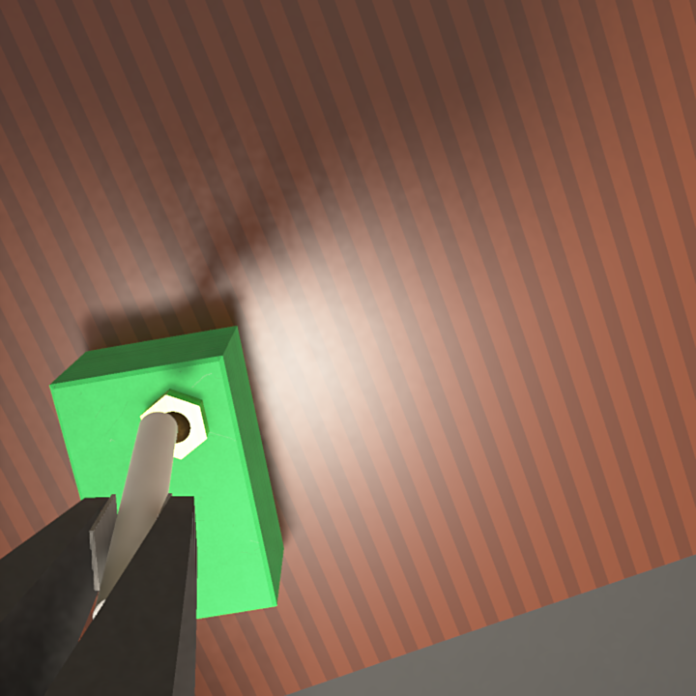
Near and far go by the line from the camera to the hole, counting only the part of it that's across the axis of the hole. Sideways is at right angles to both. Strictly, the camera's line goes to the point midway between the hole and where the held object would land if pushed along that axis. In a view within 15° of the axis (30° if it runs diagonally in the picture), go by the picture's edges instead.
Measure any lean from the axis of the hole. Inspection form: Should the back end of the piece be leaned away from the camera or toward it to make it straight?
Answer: The back end should be leaned 2° toward the camera.

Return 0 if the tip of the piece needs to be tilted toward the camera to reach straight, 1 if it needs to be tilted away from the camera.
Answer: 1

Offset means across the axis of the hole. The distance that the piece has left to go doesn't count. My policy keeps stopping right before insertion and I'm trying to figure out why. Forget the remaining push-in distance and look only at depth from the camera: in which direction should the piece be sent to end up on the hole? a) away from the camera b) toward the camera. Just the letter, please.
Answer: a

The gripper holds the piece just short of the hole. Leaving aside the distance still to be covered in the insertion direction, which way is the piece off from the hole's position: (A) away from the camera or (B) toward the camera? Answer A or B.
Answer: B

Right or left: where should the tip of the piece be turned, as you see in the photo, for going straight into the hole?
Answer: right

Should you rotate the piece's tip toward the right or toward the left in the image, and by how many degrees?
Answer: Toward the right, 8°
